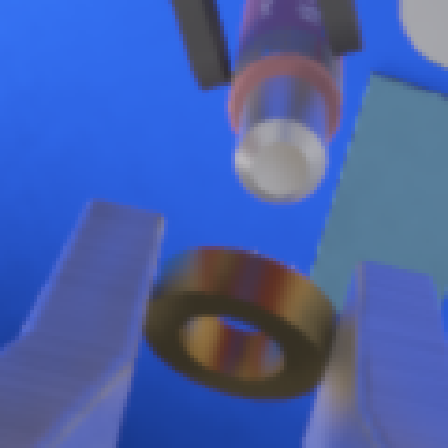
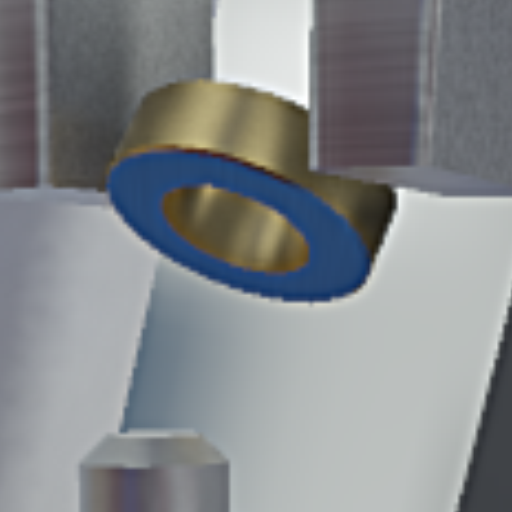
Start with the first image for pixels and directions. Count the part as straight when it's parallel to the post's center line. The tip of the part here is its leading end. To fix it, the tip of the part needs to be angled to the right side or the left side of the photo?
It needs to be angled to the left side.

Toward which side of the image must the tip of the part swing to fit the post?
Left

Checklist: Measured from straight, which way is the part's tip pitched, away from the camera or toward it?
The tip is pitched 30.1° toward the camera.

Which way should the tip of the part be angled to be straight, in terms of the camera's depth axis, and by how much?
Away from the camera, 30.1°

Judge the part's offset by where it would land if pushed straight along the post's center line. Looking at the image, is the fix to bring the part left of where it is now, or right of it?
The fix is to bring it right.

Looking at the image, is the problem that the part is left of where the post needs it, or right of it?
It's left of it.

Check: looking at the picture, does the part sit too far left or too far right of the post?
Too far left

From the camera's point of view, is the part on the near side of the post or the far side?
The far side.
